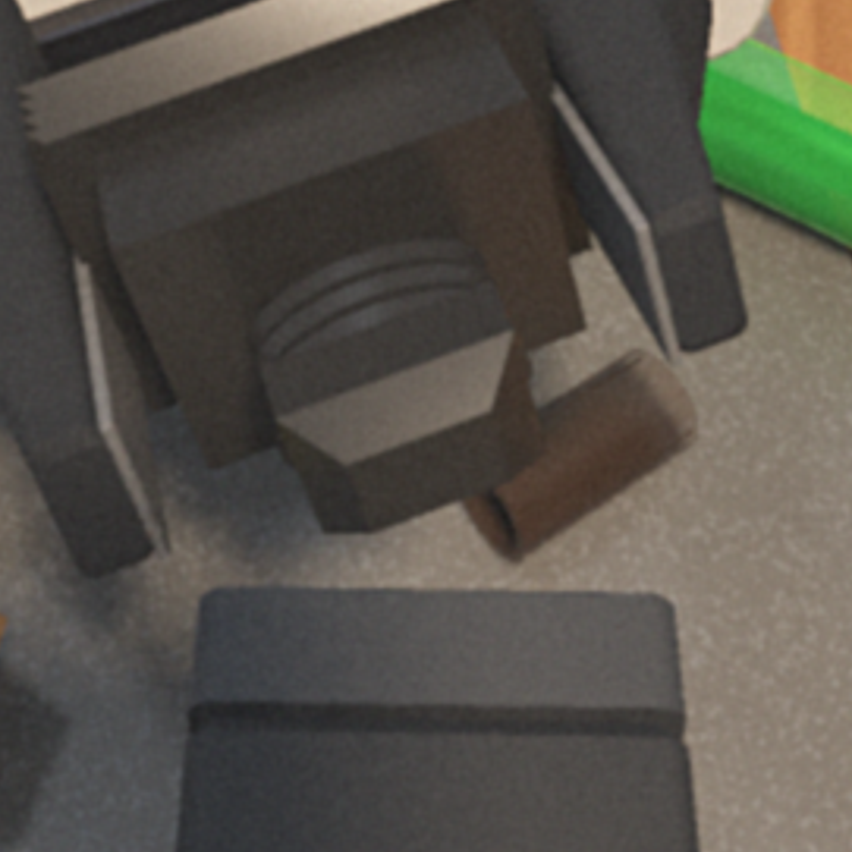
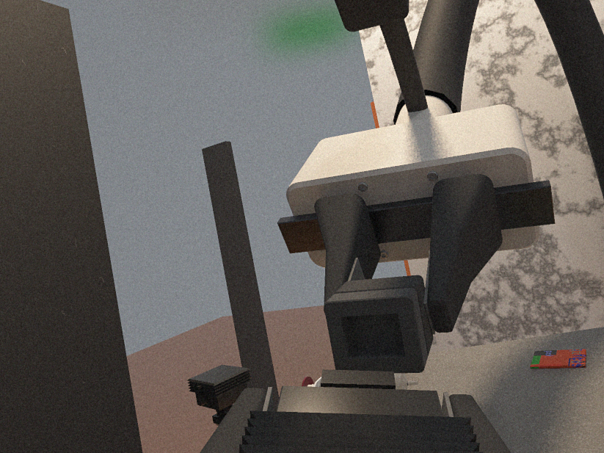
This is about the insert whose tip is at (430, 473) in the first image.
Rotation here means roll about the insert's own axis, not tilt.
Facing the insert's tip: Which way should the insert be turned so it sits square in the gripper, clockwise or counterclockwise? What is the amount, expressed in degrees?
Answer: 0°

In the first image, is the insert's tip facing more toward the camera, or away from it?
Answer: toward

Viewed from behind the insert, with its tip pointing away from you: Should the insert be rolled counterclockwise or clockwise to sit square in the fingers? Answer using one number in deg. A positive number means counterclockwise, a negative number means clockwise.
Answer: 0
